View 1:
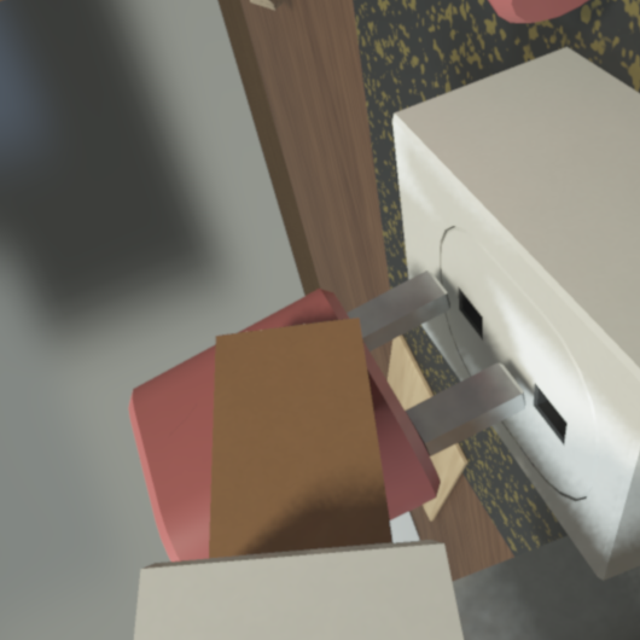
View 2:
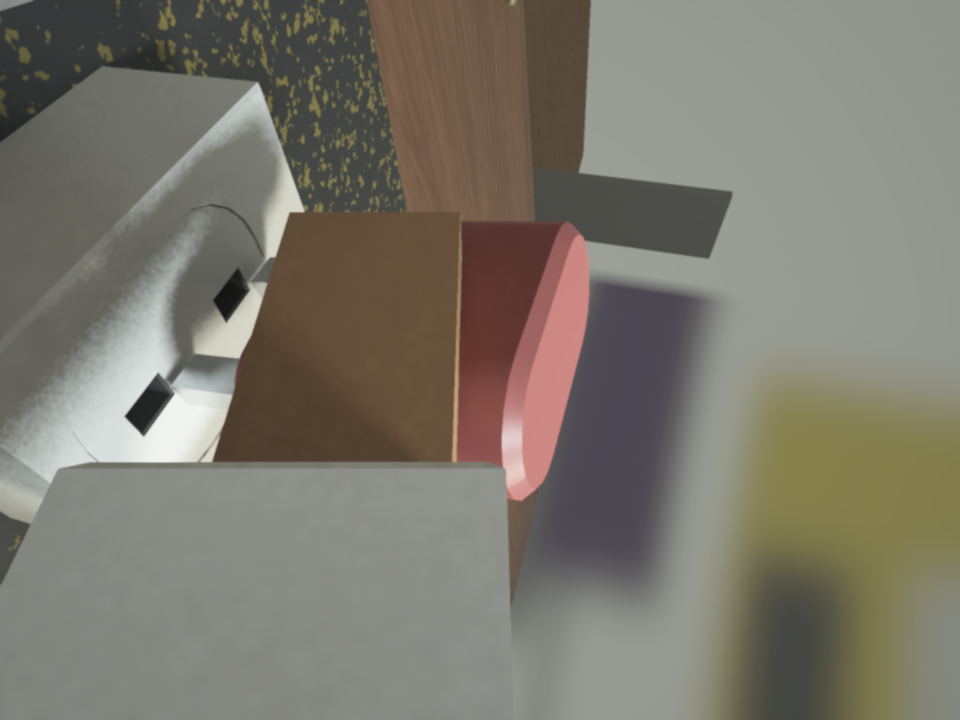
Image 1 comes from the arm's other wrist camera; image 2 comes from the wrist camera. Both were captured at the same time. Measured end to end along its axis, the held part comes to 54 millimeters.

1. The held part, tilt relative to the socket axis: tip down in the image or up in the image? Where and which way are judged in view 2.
down

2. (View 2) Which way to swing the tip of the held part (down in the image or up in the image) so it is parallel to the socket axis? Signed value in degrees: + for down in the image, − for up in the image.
-5

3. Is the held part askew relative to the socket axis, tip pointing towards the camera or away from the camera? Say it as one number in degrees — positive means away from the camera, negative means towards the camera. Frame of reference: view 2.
+8

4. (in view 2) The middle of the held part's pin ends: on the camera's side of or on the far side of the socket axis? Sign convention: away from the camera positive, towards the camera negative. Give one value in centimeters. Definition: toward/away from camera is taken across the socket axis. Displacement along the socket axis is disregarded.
+0.4

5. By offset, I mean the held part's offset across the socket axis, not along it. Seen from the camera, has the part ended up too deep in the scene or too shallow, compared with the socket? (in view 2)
Too deep

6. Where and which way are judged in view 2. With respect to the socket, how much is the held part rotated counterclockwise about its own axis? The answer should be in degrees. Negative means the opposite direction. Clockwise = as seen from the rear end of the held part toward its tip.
-1
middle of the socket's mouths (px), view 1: [507, 359]
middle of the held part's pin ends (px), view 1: [475, 332]
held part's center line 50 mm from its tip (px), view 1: [189, 481]
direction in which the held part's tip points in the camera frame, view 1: [0.88, -0.47, -0.10]
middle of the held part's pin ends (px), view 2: [228, 324]
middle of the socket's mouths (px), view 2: [194, 346]
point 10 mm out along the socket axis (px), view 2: [252, 358]
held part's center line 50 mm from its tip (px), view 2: [533, 350]
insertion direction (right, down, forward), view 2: [-0.96, -0.19, 0.22]
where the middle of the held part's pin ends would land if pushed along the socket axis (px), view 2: [218, 322]
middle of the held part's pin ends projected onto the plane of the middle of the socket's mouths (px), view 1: [486, 328]
